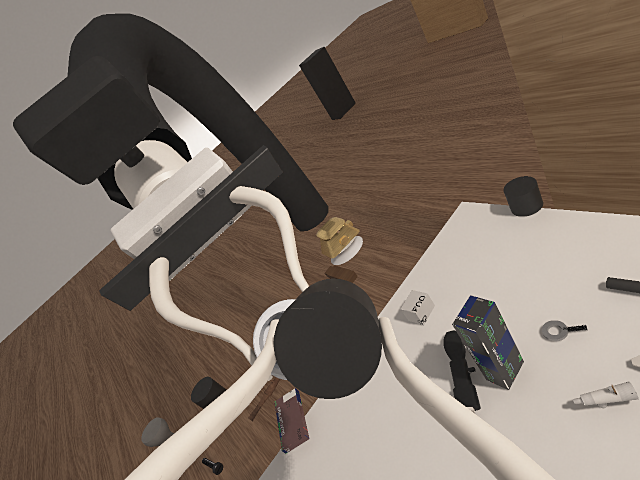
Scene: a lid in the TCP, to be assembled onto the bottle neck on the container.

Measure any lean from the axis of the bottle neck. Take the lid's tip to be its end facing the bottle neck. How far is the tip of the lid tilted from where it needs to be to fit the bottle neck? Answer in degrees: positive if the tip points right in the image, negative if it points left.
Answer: +3°
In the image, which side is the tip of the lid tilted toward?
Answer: Right
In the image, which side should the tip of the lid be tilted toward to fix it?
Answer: Left
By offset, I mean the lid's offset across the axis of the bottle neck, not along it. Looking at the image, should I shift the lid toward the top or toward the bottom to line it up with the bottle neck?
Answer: Shift it toward the bottom of the image.
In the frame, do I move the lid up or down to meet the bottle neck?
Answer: down
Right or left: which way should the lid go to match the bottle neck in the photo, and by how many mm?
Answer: Left, 19.3 mm
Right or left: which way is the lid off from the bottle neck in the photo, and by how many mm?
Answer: Right, 19.3 mm
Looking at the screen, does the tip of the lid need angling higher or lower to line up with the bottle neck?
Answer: Lower
